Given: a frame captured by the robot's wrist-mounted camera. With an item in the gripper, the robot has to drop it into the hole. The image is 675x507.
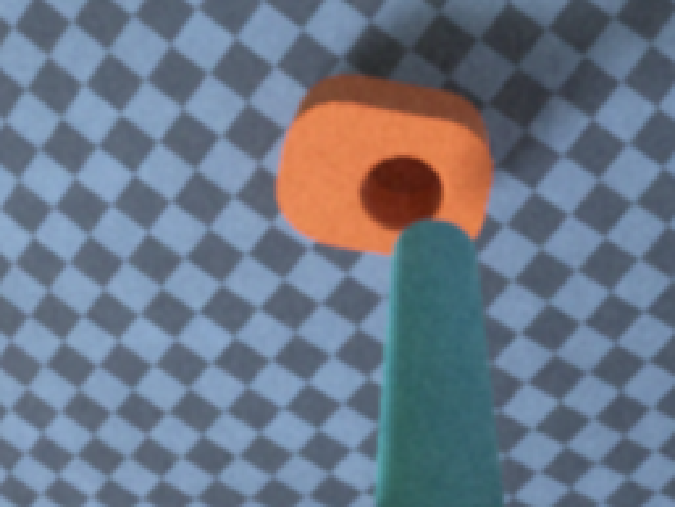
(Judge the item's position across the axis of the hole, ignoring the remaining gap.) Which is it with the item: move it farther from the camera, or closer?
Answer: Move it closer to the camera, 7.3 mm.
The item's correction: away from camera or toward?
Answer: Toward the camera.
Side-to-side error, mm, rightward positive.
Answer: 6.4 mm
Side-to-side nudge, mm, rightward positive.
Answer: -6.4 mm
